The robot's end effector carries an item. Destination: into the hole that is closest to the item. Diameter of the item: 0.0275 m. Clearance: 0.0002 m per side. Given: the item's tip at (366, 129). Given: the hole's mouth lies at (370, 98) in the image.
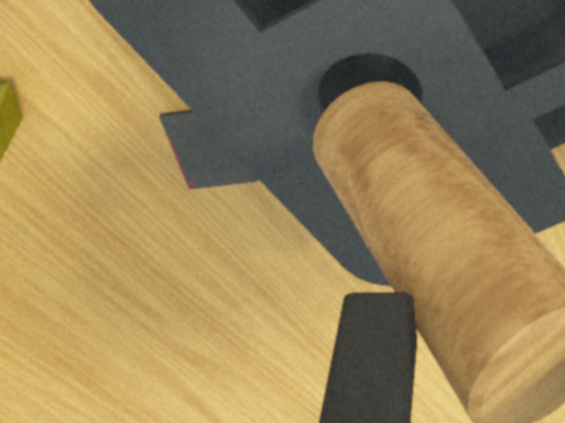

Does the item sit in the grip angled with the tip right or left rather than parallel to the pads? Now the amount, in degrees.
Left, 30 degrees

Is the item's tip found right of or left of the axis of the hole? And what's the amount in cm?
0.0 cm

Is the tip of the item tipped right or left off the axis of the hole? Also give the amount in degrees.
Left, 24 degrees

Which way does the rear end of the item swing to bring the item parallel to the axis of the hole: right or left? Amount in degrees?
Left, 24 degrees

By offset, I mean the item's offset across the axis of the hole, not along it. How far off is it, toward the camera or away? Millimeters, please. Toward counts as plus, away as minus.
+4 mm

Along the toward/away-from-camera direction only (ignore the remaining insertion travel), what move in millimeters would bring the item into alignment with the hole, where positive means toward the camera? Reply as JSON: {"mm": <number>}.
{"mm": -4}

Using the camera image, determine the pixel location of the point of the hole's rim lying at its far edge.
(367, 139)

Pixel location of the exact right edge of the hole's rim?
(422, 101)

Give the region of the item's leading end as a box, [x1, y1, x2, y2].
[317, 85, 412, 171]

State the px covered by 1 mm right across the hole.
3.8

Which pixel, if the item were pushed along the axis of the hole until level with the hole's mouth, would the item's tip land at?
(369, 86)
